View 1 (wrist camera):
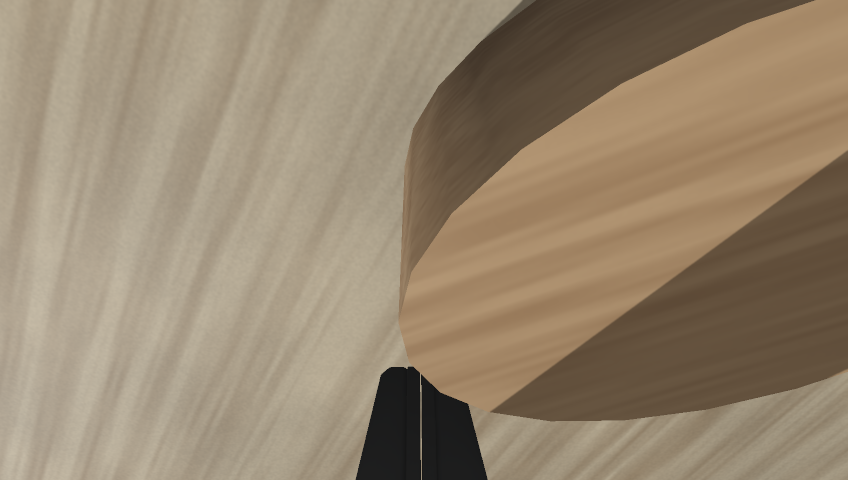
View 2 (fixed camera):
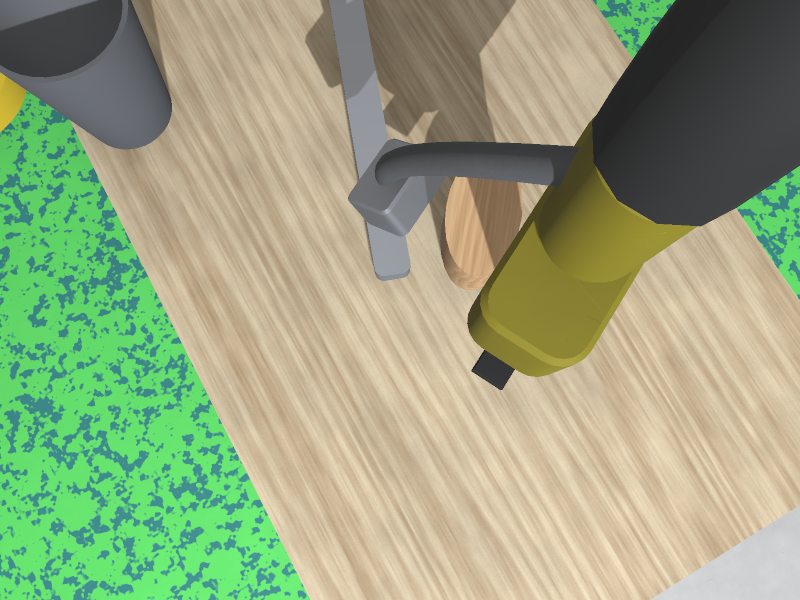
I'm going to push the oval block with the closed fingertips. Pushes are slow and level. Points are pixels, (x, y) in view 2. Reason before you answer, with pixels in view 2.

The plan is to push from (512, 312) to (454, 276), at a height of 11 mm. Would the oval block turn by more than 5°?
Center of mass: (479, 221)
Looking along the push, its line passes 36 mm left of the center of mass.
Pushing on the left turns it clockwise.
Answer: Yes
